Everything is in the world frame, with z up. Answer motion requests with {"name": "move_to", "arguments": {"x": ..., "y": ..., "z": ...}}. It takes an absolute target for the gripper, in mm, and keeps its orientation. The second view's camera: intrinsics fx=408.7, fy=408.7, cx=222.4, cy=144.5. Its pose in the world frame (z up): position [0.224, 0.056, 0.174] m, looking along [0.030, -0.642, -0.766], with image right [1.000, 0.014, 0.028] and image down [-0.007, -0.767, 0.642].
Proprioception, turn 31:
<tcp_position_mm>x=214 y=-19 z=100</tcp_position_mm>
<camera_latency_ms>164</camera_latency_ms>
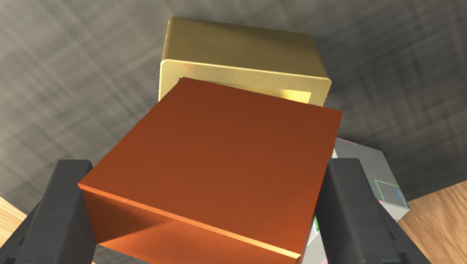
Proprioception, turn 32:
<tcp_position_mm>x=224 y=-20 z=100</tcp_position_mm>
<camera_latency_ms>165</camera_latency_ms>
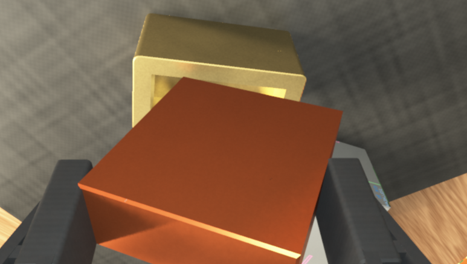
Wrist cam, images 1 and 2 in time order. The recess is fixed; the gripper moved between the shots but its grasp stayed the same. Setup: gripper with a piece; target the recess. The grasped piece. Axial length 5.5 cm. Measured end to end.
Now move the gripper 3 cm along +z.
{"name": "move_to", "arguments": {"x": 224, "y": -20, "z": 130}}
